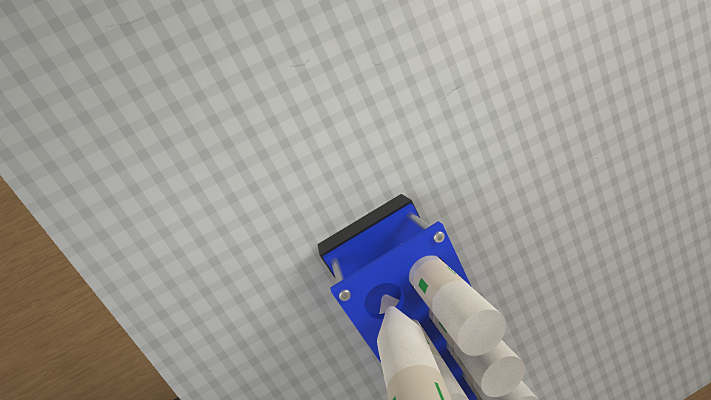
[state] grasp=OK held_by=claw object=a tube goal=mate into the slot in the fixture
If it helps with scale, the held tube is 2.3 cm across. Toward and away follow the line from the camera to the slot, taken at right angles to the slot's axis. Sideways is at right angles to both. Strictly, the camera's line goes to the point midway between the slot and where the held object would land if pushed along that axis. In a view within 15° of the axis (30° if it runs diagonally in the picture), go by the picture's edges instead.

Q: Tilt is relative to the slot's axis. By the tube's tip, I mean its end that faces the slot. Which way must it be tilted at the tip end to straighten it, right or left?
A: left
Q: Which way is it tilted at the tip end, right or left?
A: right
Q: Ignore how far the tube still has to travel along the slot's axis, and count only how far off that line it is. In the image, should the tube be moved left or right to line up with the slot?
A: Left
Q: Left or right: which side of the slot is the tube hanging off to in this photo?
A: right
